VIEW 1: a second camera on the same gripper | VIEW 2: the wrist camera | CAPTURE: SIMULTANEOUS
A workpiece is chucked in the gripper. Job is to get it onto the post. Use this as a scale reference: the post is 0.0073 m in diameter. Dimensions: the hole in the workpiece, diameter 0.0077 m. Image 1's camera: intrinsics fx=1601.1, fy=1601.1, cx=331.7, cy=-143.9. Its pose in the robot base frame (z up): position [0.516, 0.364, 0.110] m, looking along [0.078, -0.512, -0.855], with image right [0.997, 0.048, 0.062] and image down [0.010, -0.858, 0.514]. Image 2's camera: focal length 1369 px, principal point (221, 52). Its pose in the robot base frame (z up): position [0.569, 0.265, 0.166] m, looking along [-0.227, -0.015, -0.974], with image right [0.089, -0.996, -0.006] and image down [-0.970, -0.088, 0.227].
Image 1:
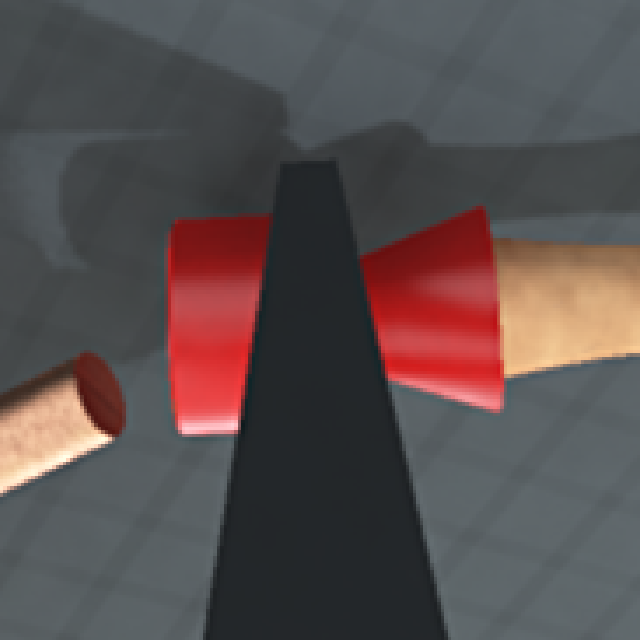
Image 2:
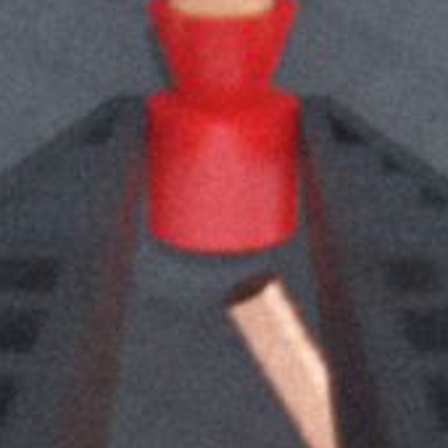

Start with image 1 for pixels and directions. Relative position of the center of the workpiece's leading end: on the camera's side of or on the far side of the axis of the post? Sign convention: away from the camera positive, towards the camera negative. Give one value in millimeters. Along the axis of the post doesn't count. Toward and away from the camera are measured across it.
3
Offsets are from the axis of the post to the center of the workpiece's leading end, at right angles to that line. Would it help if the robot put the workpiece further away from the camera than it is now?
No
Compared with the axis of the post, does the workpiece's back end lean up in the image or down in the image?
Down
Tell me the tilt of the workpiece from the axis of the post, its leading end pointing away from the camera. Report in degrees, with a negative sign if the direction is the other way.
-19
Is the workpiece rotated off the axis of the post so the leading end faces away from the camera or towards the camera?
Towards
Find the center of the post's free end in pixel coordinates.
(100, 394)
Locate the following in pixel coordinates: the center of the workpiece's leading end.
(177, 325)
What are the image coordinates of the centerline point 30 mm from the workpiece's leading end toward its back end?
(534, 303)
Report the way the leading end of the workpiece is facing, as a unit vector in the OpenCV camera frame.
[-1.00, 0.06, -0.01]
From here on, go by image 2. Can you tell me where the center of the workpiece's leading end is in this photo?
(221, 223)
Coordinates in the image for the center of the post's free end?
(248, 289)
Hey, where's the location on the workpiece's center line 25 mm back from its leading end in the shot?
(221, 13)
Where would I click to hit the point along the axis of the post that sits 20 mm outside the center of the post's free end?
(162, 143)
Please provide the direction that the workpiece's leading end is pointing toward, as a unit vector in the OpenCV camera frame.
[0.00, 0.97, 0.25]
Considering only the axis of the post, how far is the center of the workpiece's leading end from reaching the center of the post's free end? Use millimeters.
7 mm
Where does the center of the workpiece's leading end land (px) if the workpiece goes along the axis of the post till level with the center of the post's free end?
(251, 274)
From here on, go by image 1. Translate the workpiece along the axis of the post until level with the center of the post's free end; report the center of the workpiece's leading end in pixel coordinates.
(106, 360)
